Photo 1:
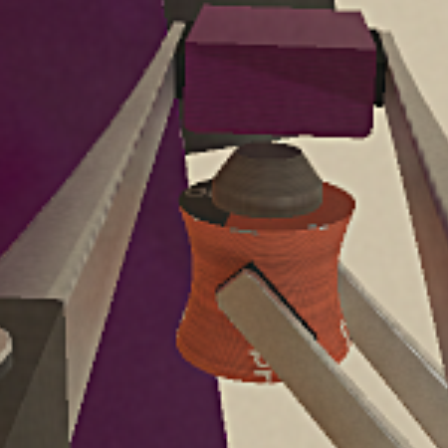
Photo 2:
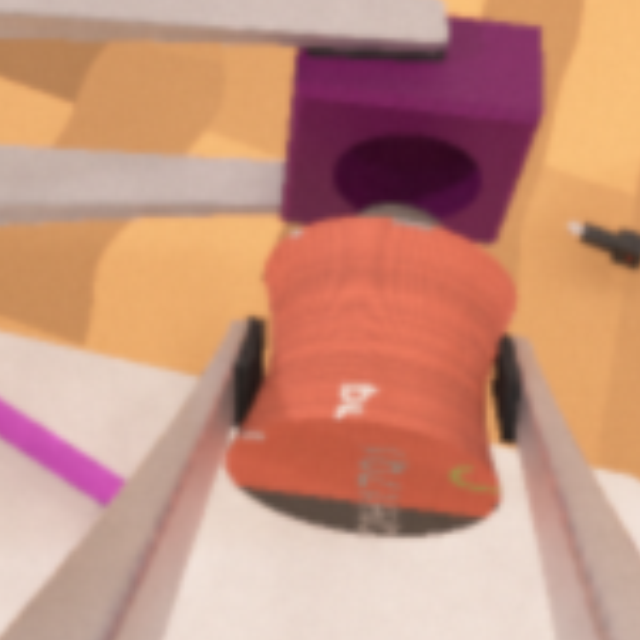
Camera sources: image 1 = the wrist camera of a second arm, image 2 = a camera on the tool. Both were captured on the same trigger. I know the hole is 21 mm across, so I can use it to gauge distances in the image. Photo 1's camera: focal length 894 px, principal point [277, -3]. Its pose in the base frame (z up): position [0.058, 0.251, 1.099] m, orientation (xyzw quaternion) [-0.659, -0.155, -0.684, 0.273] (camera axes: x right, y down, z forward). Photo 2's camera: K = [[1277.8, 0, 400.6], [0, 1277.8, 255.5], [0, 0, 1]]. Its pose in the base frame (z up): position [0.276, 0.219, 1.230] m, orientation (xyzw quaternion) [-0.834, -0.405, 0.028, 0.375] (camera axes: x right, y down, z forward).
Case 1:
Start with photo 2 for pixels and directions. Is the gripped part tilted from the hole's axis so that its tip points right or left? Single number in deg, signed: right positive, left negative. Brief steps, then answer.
Tip at [398, 233]
30 mm back along its center line: [369, 432]
If it were straight, that would be at [389, 435]
The difference has a component of 19.5 px left
At about 8.13 px/mm, that's 19.5 / 8.13 = 2.4 mm
Its rear end leans asin(2.4 / 30) = 5° that way, so its tip points right
So: 5
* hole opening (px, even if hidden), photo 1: [274, 107]
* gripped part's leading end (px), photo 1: [268, 150]
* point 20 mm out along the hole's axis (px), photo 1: [270, 207]
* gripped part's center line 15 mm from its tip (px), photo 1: [266, 227]
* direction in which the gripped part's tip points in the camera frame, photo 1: [0.03, -0.99, -0.10]
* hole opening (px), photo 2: [407, 180]
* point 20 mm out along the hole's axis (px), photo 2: [402, 304]
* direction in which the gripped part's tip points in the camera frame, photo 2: [0.12, -0.82, 0.55]
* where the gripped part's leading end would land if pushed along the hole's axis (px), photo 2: [400, 183]
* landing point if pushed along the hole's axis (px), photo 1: [270, 108]
